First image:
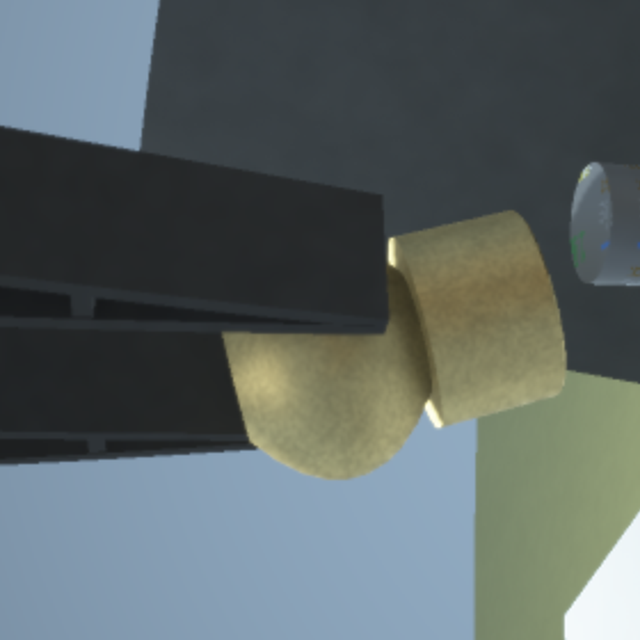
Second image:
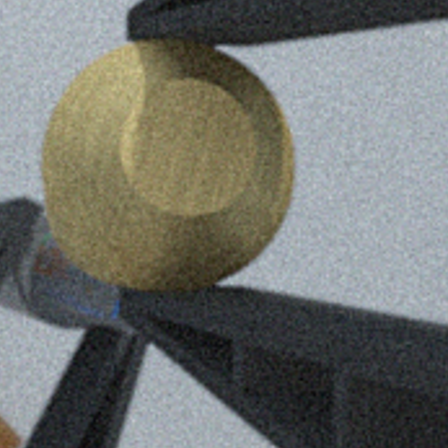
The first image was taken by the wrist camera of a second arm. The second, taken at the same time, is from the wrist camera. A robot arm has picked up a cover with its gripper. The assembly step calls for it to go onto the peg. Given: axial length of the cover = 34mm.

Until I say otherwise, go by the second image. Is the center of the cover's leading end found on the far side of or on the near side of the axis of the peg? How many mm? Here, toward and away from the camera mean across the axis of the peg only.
5.7 mm to the near side
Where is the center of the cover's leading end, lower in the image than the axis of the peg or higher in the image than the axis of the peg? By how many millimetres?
9.7 mm higher
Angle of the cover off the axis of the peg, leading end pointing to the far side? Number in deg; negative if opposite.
+13.4
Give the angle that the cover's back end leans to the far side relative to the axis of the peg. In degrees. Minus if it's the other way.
-13.4
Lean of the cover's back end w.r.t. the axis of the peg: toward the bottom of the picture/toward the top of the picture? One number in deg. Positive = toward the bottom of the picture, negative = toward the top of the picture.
-8.1
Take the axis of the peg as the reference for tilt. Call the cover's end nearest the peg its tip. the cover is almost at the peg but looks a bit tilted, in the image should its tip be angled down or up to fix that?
its tip should be angled up.
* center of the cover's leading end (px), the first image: [533, 302]
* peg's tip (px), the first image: [589, 223]
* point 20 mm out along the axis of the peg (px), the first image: [405, 212]
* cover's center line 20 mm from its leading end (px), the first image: [358, 347]
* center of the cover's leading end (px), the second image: [131, 198]
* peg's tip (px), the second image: [151, 283]
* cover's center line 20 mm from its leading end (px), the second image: [162, 171]
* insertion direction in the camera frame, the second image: [-0.41, -0.02, 0.91]
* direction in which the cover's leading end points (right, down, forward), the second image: [-0.22, 0.16, 0.96]
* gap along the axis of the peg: 3.7 mm
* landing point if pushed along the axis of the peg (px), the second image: [120, 198]
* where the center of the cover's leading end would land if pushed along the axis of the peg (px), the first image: [565, 303]
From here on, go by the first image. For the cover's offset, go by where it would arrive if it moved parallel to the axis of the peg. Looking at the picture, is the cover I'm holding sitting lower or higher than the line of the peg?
lower
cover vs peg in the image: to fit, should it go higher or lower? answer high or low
high
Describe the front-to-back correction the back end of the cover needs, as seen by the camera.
Leaning toward the camera
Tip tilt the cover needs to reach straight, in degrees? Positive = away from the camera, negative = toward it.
+2.9°
